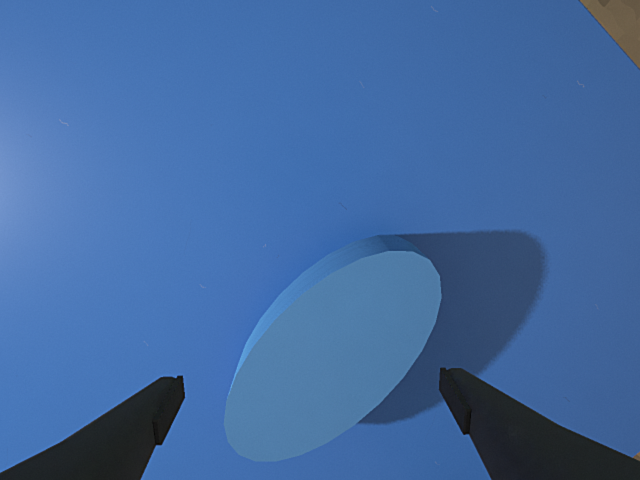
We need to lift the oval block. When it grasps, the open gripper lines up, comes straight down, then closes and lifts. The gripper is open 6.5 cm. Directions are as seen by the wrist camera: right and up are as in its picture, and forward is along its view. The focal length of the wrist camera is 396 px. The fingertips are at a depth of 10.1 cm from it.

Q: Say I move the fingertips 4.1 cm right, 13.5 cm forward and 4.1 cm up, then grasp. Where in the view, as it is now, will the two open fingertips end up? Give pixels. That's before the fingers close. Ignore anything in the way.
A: (331, 232) and (440, 230)

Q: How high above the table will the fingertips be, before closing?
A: 1.4 cm

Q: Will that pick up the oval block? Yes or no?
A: No

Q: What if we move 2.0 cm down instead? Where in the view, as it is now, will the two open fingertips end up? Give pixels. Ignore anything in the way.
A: (184, 463) and (438, 454)

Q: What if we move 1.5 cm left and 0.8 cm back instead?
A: (108, 398) and (384, 389)
